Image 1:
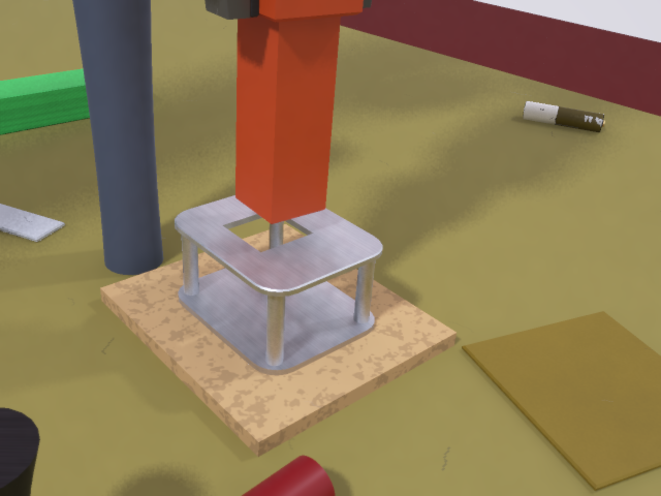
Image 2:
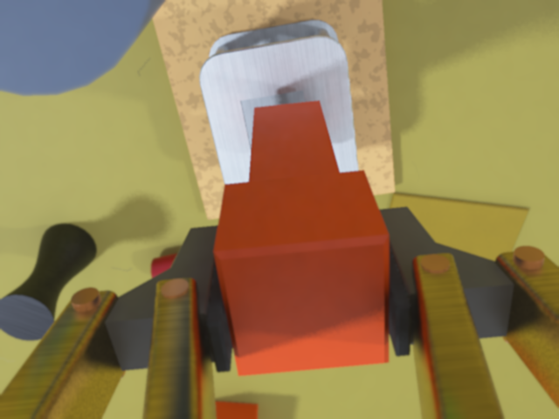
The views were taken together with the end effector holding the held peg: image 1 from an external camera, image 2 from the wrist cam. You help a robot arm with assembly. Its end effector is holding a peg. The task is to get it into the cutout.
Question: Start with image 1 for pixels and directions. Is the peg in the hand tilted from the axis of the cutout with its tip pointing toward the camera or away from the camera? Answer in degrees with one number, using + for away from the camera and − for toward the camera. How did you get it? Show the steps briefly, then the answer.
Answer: If it were straight, the peg would be seen about 63° from end-on
It's seen about 64° from end-on
Its rear end leans 64 - 63 = 1° away from the camera, so its tip points toward the camera
=> -1
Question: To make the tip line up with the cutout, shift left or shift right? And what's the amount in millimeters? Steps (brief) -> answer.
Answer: Tip at [280, 204], cutout at [267, 229]
Gap along the axis ≈ 7.6 mm
Pushed straight in, it lands at [279, 226]
Its miss has a component of 11.7 px right
Scale that way ≈ 3.25 px/mm
Offset = 11.7 / 3.25 = 3.6 mm
=> Left, 3.6 mm
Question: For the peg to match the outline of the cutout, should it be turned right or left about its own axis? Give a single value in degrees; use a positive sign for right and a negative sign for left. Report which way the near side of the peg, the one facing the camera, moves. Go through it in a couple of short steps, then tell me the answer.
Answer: Across its tip, its midline runs from [254, 211] to [305, 198]
Matched to the cutout, that would run from [255, 212] to [303, 197]
So it's rolled about 4° left
=> +4
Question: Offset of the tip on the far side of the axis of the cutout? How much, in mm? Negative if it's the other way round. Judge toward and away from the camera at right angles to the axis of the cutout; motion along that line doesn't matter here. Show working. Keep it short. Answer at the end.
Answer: Image 1: tip at [280, 204], cutout at [267, 229]
Image 2: tip at [289, 134], cutout at [276, 125]
Let g be the gap along the axis, d the offset away from image 1's camera, and s the offset to the right in image 1
s ≈ 3.6 mm
In image 1 it looks 7.6 mm out along the axis: 0.88 g + 0.48 d = 7.6
In image 2 it looks 2.6 mm out along the axis: 0.34 g - 0.83 d + 0.44 s = 2.6
Solving: g = 7.6 mm, d = 1.9 mm
=> +1.9
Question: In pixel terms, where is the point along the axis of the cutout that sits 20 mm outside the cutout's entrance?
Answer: [269, 169]
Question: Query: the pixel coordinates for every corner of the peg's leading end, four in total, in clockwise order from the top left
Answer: [237, 199], [287, 186], [323, 210], [271, 224]
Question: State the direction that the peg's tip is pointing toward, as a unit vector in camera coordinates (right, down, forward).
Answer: [-0.07, 0.87, 0.49]
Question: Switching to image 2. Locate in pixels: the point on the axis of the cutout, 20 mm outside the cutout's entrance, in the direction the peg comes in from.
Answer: [276, 149]
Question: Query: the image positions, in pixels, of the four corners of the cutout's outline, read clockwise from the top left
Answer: [240, 100], [302, 90], [311, 148], [252, 158]
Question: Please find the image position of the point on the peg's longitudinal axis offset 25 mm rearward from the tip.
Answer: [293, 167]
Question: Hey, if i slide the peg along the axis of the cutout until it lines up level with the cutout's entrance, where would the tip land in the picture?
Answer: [289, 125]
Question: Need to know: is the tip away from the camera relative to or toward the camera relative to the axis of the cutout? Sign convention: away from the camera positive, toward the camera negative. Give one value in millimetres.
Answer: +0.2
